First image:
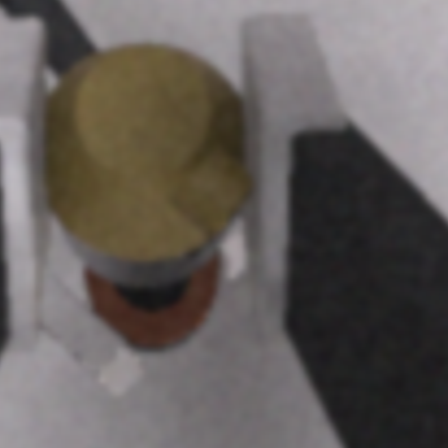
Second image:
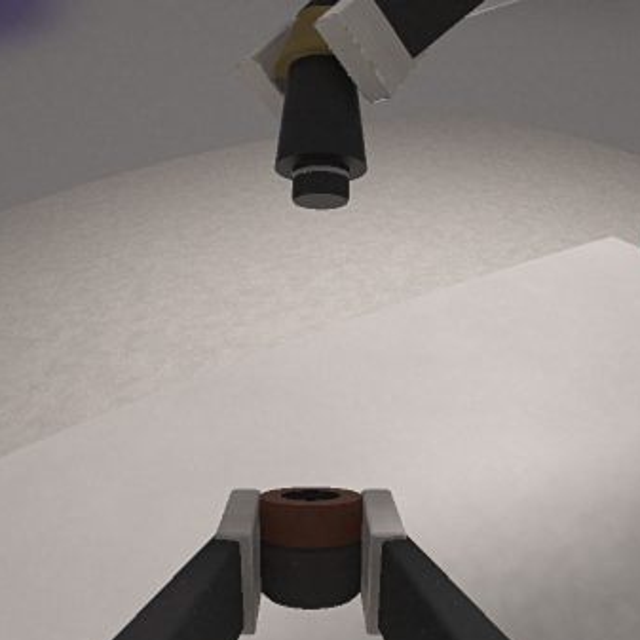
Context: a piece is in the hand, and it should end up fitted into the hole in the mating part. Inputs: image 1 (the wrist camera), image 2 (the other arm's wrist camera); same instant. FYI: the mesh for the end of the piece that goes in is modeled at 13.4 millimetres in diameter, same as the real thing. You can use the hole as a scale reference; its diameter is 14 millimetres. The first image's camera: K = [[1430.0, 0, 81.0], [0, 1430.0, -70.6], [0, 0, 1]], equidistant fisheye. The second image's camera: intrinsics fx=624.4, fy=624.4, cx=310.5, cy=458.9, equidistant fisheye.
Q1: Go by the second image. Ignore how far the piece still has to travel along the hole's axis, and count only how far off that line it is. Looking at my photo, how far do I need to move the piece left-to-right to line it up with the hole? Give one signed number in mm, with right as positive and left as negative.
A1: -2.2 mm

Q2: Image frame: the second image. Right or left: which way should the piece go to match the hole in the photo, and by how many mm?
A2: Left, 2.2 mm
